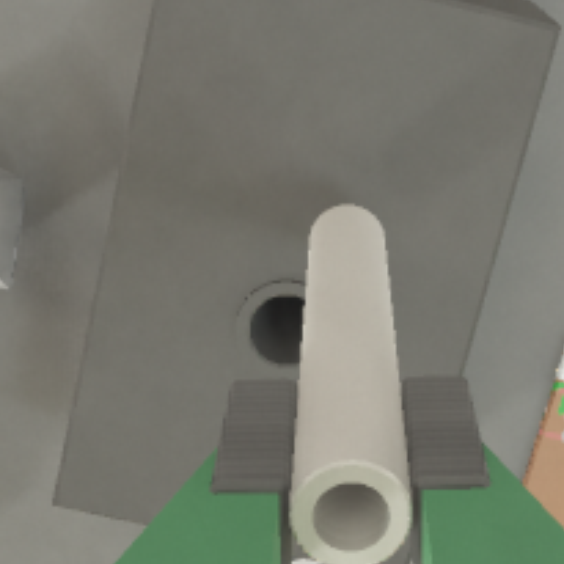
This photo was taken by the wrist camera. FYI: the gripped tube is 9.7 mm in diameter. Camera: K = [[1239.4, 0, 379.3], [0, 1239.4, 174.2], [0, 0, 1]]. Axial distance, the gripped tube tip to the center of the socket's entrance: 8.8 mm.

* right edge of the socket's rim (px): (324, 335)
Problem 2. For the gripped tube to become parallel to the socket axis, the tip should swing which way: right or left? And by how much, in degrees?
right, 1°
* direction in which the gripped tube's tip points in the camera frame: [-0.03, -0.28, 0.96]
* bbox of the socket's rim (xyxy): [249, 296, 324, 366]
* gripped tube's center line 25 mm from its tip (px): (348, 314)
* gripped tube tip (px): (347, 240)
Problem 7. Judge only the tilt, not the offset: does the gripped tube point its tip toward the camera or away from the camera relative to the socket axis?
toward
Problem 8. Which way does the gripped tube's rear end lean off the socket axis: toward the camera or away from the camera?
away
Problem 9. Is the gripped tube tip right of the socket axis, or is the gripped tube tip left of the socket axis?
right
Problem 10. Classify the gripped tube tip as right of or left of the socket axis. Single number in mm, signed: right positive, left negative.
6.7
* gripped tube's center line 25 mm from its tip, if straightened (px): (344, 308)
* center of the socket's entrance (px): (287, 331)
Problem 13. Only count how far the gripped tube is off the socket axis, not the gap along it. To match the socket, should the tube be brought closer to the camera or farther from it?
Farther
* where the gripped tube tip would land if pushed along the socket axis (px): (347, 221)
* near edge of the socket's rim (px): (290, 296)
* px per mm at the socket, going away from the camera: 6.7
